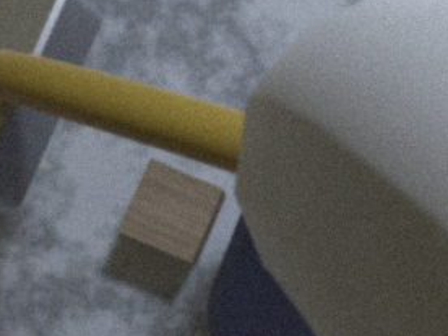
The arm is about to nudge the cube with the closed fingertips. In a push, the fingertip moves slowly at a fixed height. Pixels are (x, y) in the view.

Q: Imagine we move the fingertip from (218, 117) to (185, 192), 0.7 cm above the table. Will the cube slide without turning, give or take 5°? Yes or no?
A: Yes
